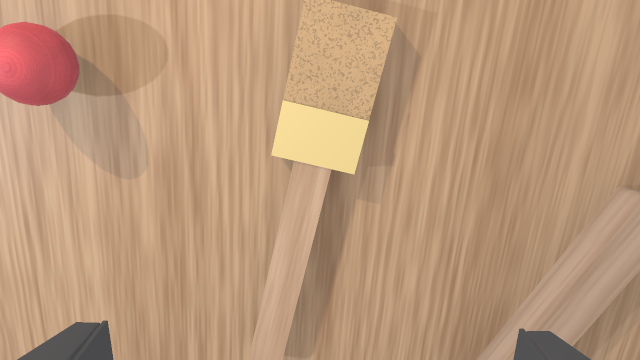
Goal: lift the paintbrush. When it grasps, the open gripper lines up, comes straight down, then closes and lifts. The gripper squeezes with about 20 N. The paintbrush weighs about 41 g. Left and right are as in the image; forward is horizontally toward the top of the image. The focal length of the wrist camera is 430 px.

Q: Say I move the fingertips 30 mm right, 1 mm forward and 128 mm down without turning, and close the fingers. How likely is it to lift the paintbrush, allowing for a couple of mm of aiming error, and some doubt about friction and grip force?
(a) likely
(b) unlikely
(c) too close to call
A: b
